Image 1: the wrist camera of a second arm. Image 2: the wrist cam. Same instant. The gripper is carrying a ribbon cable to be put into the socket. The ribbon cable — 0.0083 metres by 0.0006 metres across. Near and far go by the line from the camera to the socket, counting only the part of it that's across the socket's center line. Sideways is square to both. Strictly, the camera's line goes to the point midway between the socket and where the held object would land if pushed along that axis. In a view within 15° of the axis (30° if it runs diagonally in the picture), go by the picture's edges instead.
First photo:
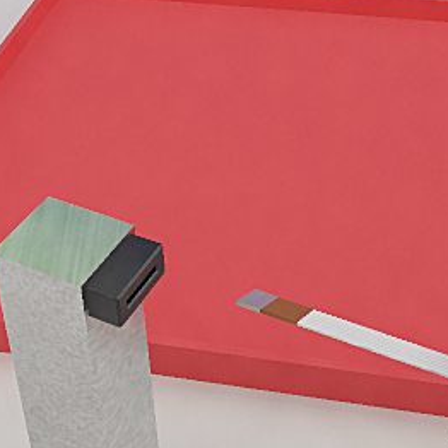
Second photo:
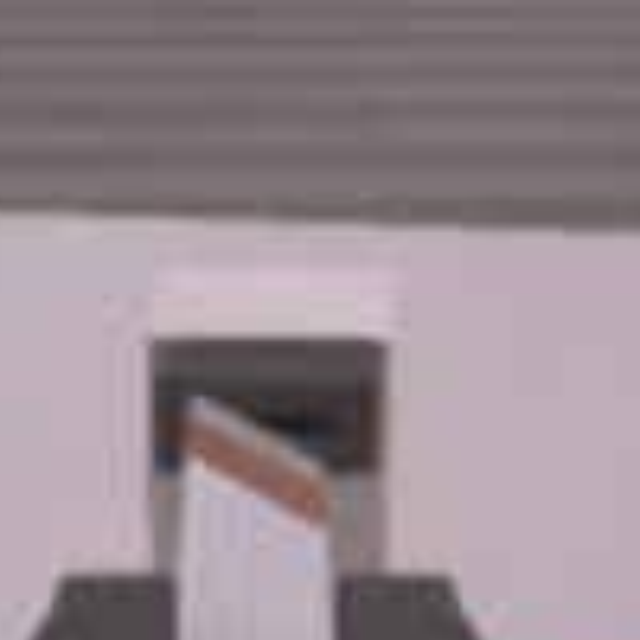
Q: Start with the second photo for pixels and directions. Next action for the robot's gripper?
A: Tilt the ribbon cable's rear end 2.4° left, pivoting on its leading end. Roll it 30.4° counterclockwise, as seen from its rear end. Shift the ribbon cable 5.5 mm farther from the camera. Then slide it straight in.

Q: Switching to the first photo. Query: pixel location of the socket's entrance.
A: (143, 285)

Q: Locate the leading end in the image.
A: (245, 296)

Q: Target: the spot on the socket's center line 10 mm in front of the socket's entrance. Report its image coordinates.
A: (196, 304)

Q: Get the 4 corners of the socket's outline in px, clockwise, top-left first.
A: (157, 264), (157, 270), (128, 307), (127, 300)

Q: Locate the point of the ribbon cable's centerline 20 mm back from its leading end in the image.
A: (368, 338)

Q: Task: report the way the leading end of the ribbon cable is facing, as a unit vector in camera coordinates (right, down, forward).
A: [-0.91, -0.23, 0.35]

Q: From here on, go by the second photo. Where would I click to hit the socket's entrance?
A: (265, 426)

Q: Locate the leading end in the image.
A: (256, 433)

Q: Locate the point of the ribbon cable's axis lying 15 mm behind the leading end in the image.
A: (256, 532)

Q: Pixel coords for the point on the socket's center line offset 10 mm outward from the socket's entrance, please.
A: (259, 476)

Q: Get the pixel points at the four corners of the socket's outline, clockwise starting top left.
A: (193, 415), (336, 416), (336, 438), (193, 436)

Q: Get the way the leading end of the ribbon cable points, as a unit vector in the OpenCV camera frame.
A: [0.00, -0.43, 0.90]

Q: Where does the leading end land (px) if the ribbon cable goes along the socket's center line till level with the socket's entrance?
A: (267, 342)

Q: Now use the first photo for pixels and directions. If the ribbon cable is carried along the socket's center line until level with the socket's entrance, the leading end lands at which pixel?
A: (140, 259)
